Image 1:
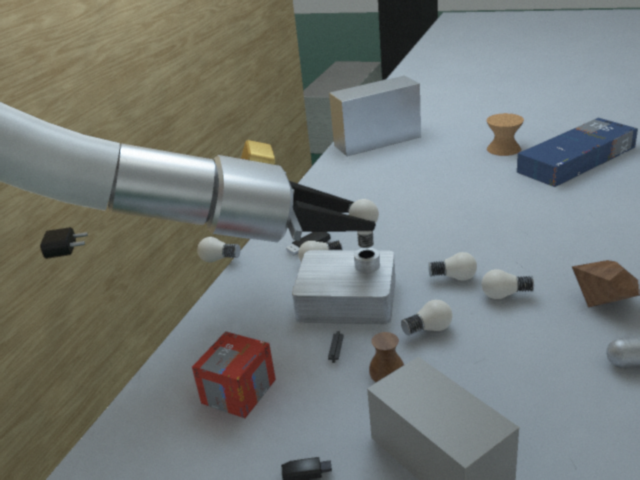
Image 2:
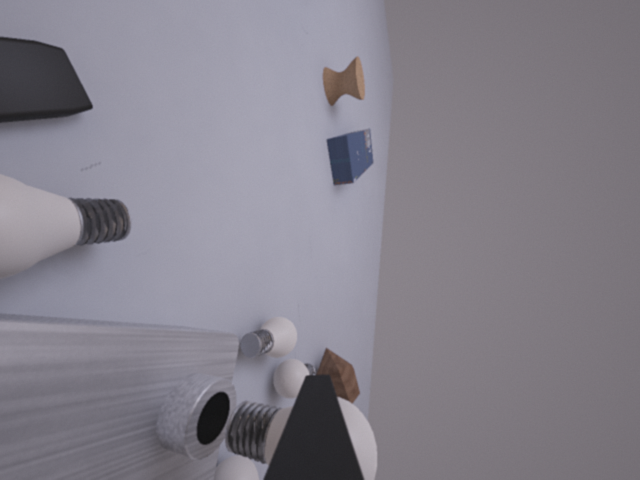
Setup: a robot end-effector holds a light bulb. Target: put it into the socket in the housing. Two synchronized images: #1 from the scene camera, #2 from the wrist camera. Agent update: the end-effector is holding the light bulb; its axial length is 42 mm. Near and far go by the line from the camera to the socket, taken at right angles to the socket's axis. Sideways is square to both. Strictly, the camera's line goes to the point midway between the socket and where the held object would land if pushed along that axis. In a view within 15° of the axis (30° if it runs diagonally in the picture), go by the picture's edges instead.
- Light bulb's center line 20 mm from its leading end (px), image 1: [364, 224]
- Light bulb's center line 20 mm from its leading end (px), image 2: [296, 441]
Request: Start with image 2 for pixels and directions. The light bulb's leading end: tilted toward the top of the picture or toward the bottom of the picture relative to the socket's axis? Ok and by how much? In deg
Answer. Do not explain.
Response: 0°
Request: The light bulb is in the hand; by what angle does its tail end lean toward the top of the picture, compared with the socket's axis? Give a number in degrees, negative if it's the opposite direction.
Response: 0
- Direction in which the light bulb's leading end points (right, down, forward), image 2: [-0.93, 0.03, 0.37]
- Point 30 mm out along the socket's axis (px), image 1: [364, 224]
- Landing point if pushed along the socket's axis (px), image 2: [214, 418]
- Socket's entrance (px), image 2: [214, 417]
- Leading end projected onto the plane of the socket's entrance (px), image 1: [366, 254]
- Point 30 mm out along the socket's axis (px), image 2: [297, 440]
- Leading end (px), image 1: [366, 244]
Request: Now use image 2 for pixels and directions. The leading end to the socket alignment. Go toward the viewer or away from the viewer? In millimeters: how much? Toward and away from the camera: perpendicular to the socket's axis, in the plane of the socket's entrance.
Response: 0.2 mm toward
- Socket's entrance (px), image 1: [366, 254]
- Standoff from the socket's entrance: 9.8 mm
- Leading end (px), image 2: [239, 425]
